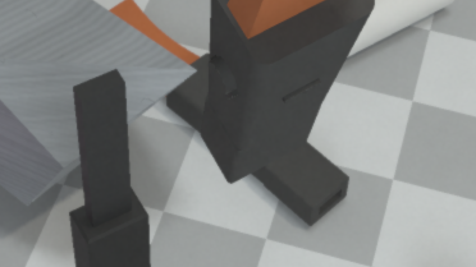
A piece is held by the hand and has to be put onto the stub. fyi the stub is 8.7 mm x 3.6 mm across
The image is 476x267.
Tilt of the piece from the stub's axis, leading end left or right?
Left

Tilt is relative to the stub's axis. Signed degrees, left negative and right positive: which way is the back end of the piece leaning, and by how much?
+1.5°

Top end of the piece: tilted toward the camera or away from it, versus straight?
Toward

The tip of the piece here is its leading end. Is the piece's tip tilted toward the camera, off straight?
No.

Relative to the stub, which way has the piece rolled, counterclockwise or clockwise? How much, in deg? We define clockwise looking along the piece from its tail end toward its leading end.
Counterclockwise, 0.7 deg

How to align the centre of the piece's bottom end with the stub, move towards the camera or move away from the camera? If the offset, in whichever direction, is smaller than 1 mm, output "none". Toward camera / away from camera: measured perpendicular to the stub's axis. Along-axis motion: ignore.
Away

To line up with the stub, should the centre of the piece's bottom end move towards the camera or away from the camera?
Away
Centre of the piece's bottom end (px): (253, 138)
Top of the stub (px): (99, 84)
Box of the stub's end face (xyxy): [72, 68, 125, 100]
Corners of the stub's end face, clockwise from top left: (72, 86), (116, 68), (125, 82), (81, 100)
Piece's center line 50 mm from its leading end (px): (284, 24)
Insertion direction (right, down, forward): [-0.05, 0.67, 0.74]
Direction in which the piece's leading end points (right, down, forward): [-0.09, 0.41, 0.91]
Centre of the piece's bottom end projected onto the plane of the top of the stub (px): (252, 154)
